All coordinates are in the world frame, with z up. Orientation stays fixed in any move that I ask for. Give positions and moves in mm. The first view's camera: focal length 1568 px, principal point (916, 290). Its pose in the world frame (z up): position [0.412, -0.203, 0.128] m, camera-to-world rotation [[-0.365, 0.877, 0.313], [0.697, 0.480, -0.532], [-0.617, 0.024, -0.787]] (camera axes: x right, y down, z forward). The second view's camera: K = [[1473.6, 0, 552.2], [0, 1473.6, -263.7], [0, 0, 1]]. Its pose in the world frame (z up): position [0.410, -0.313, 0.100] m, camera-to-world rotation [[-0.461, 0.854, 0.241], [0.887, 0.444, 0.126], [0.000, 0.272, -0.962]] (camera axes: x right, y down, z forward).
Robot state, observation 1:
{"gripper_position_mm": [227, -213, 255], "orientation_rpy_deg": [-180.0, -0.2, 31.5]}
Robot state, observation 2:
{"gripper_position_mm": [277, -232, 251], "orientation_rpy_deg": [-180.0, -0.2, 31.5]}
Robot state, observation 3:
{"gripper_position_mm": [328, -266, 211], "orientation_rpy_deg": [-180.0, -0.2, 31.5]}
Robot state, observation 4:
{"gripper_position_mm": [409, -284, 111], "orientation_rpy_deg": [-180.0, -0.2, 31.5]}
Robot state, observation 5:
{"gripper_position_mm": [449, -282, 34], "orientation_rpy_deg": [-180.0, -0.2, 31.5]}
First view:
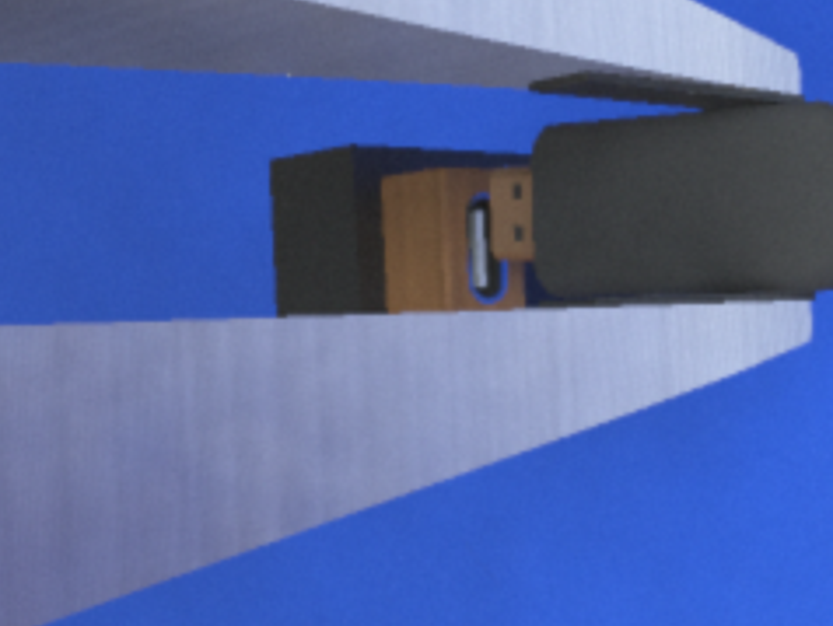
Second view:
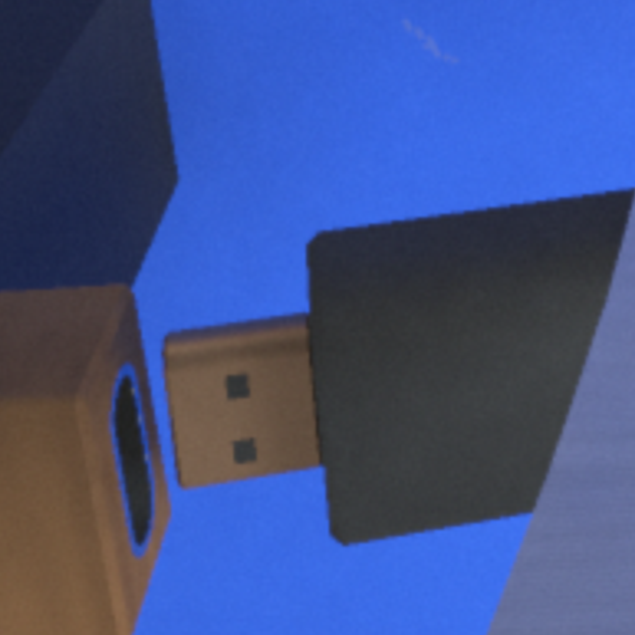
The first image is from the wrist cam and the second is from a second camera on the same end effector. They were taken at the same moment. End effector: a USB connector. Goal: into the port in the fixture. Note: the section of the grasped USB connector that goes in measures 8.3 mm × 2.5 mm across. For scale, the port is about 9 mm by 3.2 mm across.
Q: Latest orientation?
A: [-180.0, -0.2, 31.5]
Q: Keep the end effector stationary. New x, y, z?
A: [449, -282, 34]
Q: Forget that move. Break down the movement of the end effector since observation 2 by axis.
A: [172, -50, -217]
